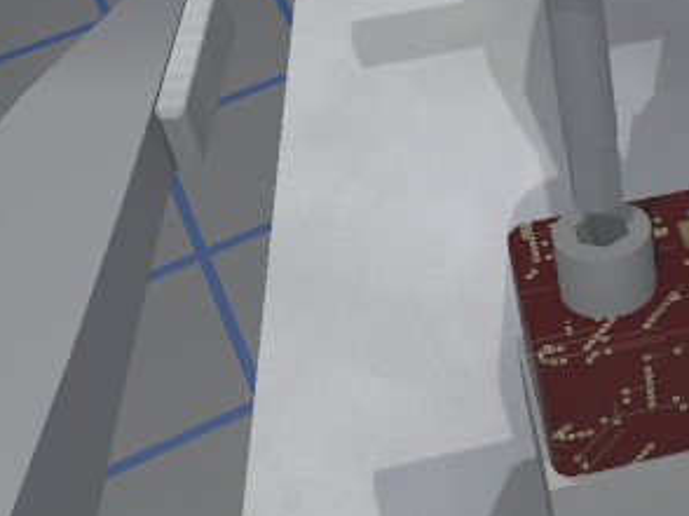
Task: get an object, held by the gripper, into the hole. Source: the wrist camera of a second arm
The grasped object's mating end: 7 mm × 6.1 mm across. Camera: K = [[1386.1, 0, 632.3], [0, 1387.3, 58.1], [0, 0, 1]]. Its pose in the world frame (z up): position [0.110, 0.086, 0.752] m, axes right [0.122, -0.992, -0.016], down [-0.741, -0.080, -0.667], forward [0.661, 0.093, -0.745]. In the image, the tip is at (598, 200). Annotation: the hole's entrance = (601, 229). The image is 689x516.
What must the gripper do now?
It's lined up and straight, so guide it straight in.
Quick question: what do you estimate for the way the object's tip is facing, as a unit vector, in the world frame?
[-0.30, -0.11, -0.95]
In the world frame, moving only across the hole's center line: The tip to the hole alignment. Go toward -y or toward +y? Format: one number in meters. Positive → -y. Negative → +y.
-0.0001
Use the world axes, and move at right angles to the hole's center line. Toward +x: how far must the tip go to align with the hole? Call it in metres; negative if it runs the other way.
+0.0001
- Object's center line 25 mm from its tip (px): (577, 31)
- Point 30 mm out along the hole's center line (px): (576, 29)
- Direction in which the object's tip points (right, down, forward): [0.09, 0.86, 0.50]
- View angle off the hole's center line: 53°
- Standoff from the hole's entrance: 0.0048 m
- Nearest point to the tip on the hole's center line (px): (597, 200)
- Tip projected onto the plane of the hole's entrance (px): (602, 230)
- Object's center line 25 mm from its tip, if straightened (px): (577, 31)
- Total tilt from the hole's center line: 0°
